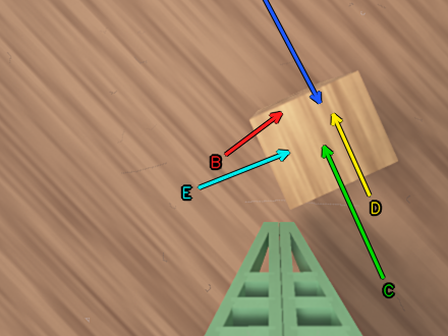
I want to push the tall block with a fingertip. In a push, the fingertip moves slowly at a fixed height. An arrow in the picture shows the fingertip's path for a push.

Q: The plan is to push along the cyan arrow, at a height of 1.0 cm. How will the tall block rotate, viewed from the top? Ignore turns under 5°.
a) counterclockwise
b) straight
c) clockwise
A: a
